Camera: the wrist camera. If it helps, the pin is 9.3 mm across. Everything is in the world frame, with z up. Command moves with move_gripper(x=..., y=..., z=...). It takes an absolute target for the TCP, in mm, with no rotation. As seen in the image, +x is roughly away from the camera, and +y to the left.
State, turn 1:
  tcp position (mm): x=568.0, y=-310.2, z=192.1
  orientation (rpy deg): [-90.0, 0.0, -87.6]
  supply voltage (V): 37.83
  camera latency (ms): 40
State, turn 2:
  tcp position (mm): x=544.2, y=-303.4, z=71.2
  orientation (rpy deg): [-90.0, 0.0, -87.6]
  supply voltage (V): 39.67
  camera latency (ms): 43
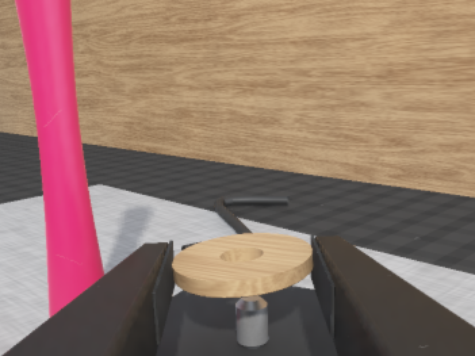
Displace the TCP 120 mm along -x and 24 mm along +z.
move_gripper(x=424.2, y=-303.4, z=95.2)
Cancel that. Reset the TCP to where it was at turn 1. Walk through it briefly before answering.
Now at x=544.2, y=-303.4, z=71.2
Move by x=23.8, y=-6.8, z=120.9
x: 544.2 + 23.8 = 568.0
y: -303.4 - 6.8 = -310.2
z: 71.2 + 120.9 = 192.1
Answer: move_gripper(x=568.0, y=-310.2, z=192.1)
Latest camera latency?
43 ms
